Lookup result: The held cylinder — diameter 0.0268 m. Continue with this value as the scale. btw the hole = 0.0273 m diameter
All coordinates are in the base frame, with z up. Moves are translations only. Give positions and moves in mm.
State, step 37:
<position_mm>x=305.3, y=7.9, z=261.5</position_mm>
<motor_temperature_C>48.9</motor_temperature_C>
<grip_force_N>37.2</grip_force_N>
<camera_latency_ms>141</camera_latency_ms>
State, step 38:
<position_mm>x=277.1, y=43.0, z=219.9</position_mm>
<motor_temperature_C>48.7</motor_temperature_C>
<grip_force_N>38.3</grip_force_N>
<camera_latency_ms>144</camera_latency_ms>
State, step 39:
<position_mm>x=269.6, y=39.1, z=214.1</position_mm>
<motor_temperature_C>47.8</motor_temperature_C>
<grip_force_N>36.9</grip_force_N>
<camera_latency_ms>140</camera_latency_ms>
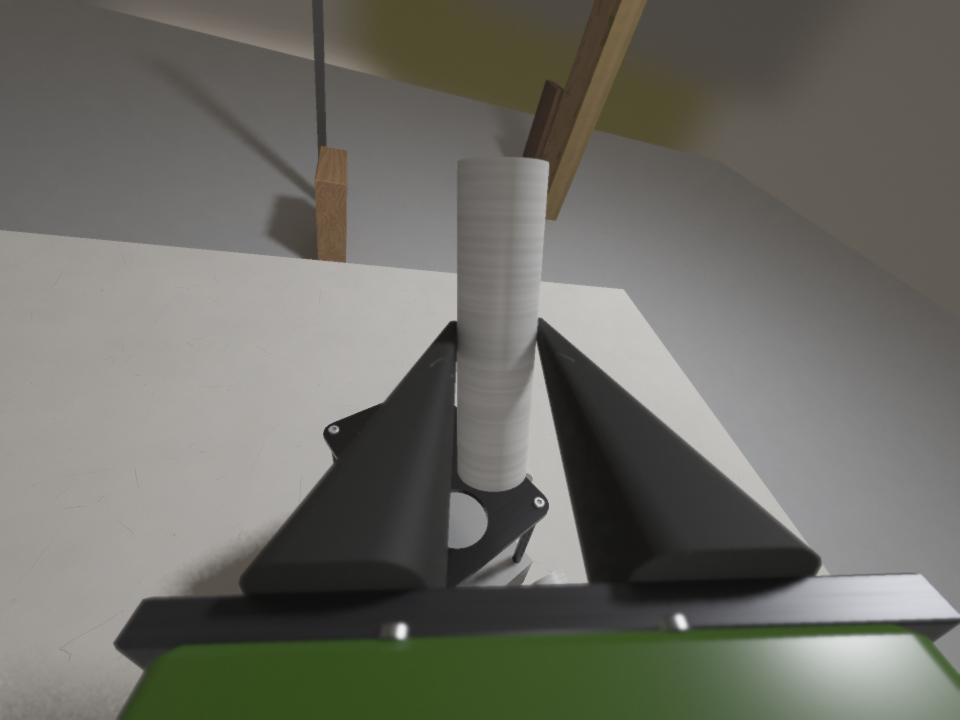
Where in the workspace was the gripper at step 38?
x=277.1, y=43.0, z=219.9
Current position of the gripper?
x=269.6, y=39.1, z=214.1
